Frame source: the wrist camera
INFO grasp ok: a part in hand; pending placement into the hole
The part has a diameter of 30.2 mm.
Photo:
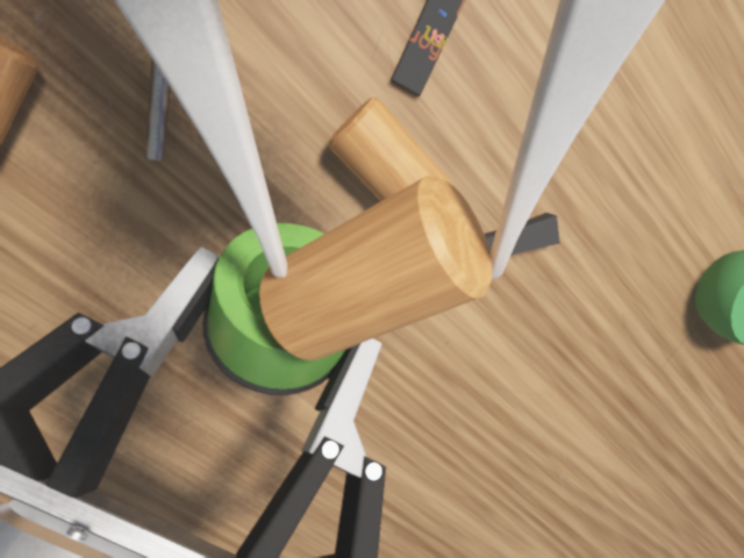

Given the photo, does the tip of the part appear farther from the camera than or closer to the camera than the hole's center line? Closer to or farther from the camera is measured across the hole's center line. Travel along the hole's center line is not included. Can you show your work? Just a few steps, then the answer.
Tip at [297, 310], hole at [296, 282]
Gap along the axis ≈ 7.7 mm
Pushed straight in, it lands at [292, 323]
Its miss has a component of 39.6 px closer to the camera
Scale that way ≈ 2.72 px/mm
Offset = 39.6 / 2.72 = 14.6 mm
Answer: closer

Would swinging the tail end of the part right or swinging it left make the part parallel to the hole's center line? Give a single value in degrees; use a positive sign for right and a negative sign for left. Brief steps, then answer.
Tip at [297, 310]
50 mm back along its center line: [447, 240]
If it were straight, that would be at [352, 187]
The difference has a component of 113.0 px right
At about 4.55 px/mm, that's 113.0 / 4.55 = 24.8 mm
Its tail end leans asin(24.8 / 50) = 30° that way, so its tip points left
Answer: -30

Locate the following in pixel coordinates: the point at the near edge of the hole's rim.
[279, 323]

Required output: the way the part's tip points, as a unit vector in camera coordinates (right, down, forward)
[-0.78, 0.35, 0.52]
